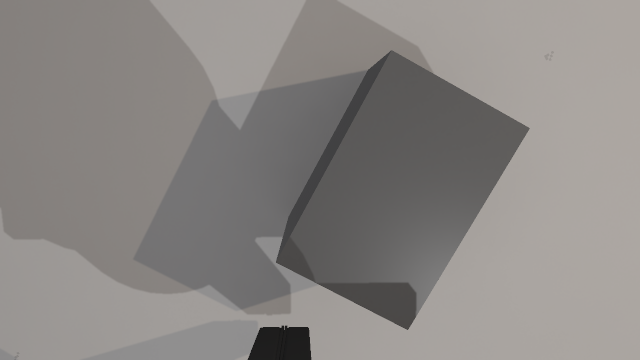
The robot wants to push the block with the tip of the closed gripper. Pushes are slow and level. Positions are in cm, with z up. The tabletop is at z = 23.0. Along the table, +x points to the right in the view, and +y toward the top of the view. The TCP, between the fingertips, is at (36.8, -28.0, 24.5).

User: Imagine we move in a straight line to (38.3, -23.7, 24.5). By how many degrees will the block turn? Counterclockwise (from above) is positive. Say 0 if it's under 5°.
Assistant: -8
